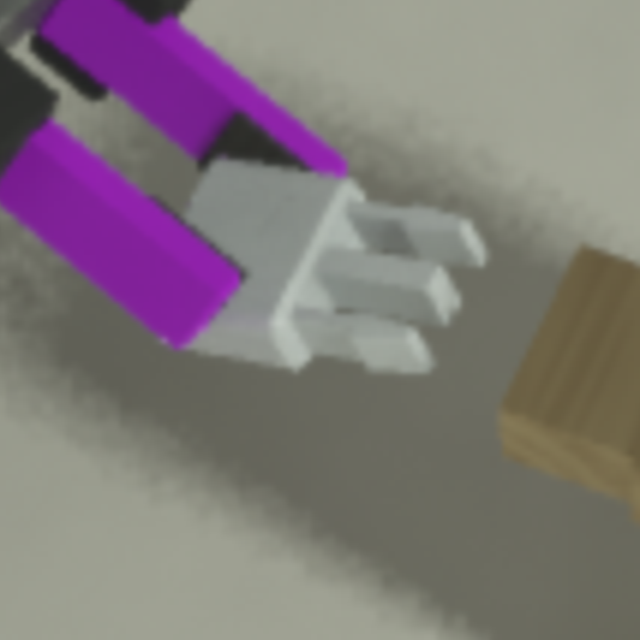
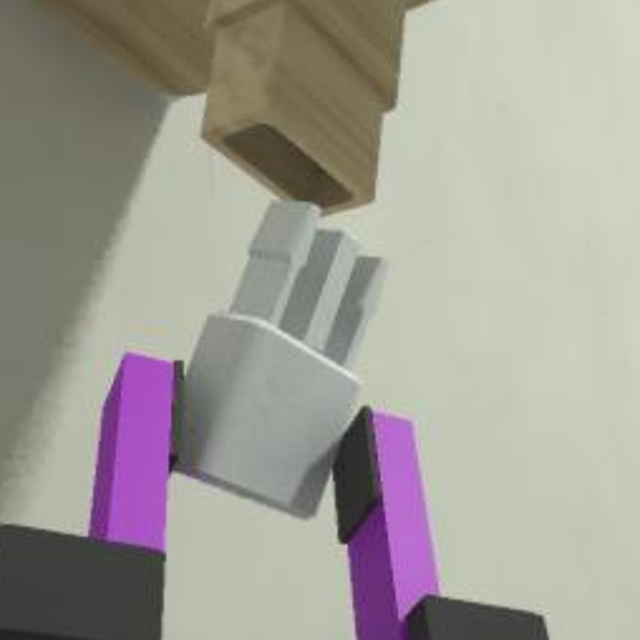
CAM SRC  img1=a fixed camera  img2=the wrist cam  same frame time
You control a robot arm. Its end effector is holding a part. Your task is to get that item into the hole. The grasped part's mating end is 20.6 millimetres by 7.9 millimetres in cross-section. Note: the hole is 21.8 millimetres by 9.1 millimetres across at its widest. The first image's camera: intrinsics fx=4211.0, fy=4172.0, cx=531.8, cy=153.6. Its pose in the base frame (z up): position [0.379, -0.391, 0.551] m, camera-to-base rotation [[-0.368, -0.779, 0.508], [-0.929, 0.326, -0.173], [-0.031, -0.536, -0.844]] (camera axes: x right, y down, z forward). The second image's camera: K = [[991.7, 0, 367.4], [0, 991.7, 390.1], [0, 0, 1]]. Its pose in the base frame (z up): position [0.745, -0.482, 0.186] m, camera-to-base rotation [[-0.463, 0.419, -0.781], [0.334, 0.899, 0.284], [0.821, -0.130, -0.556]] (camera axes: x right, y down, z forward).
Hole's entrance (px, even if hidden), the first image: [542, 349]
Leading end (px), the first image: [447, 296]
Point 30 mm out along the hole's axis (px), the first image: [321, 272]
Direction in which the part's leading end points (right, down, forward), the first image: [0.87, 0.14, -0.48]
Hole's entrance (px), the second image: [290, 170]
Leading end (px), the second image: [332, 233]
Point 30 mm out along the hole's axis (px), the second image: [265, 359]
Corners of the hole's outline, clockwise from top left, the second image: [217, 139], [266, 120], [359, 198], [311, 212]
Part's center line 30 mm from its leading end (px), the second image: [257, 436]
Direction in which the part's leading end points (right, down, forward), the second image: [0.33, -0.93, 0.16]
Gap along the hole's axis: 12 mm
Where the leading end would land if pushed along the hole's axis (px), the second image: [340, 160]
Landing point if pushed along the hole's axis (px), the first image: [535, 327]
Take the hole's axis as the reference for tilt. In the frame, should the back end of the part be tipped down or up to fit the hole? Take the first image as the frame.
up
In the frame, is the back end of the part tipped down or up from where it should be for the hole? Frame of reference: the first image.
down
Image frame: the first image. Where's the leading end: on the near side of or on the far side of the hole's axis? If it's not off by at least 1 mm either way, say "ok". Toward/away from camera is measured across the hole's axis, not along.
Near side
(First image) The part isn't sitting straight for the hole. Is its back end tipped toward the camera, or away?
Away
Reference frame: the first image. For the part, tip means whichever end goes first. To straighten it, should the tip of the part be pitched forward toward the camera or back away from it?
The tip should be pitched back away from the camera.
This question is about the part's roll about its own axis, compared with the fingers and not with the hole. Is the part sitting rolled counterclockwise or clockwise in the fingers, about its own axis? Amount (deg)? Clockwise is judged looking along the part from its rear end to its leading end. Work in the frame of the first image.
Clockwise, 30°
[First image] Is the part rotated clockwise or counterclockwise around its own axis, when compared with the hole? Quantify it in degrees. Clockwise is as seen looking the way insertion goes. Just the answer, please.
Clockwise, 1°
